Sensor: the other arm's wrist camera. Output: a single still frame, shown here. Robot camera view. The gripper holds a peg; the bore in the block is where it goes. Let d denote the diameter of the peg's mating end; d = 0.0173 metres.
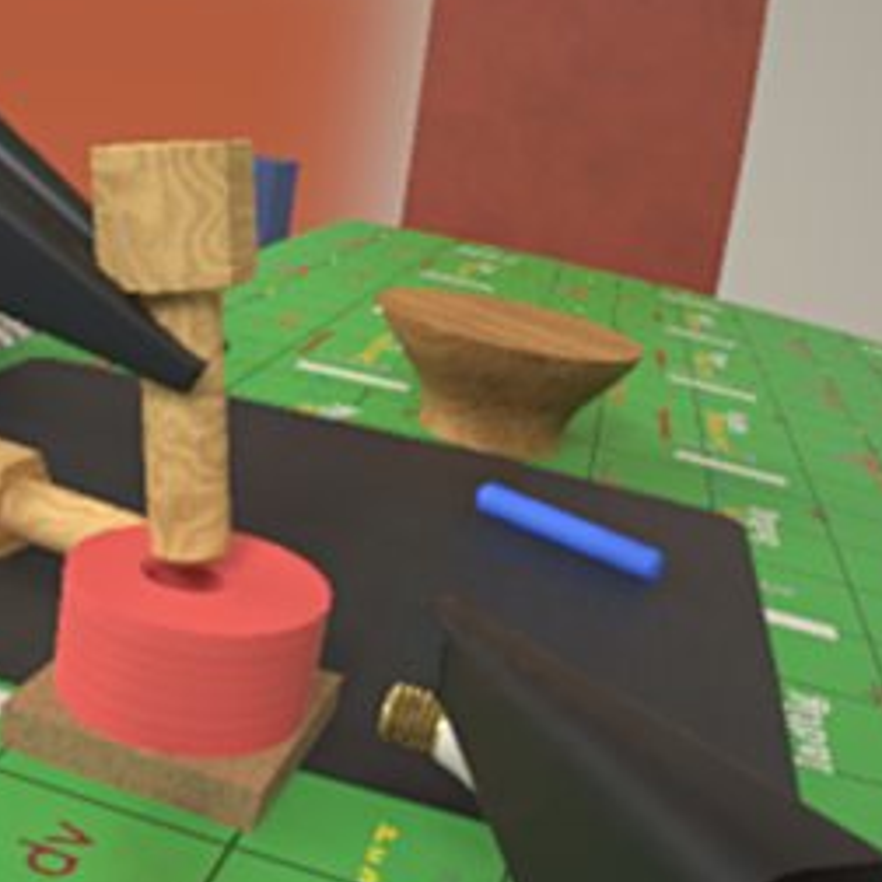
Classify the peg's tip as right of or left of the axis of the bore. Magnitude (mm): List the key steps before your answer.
Lower end at [190, 555], bore at [187, 572]
Gap along the axis ≈ 4.0 mm
Pushed straight in, it lands at [187, 572]
Its miss has a component of 0.3 px right
Scale that way ≈ 4.57 px/mm
Offset = 0.3 / 4.57 = 0.1 mm
Answer: right, 0.1 mm
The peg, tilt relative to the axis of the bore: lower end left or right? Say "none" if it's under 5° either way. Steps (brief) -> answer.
Lower end at [190, 555]
50 mm back along its center line: [181, 327]
If it were straight, that would be at [221, 332]
The difference has a component of 40.8 px left
At about 4.86 px/mm, that's 40.8 / 4.86 = 8.4 mm
Its upper end leans asin(8.4 / 50) = 10° that way, so its lower end points right
Answer: right
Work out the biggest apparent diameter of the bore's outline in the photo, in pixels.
81 px
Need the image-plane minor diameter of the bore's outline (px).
32 px
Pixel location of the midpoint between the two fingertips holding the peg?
[209, 369]
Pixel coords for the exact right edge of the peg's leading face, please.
[220, 555]
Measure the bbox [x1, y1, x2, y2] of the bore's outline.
[147, 556, 227, 589]
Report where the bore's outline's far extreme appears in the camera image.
[189, 557]
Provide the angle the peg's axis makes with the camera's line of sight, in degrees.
71°
